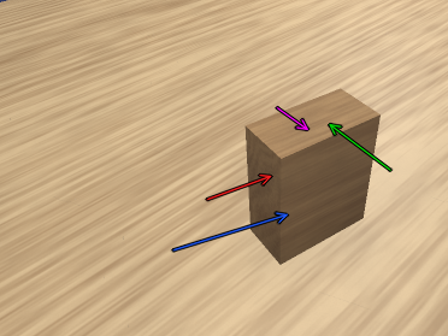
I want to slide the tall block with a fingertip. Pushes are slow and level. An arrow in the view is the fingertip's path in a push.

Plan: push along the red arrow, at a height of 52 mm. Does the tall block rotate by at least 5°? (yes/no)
no
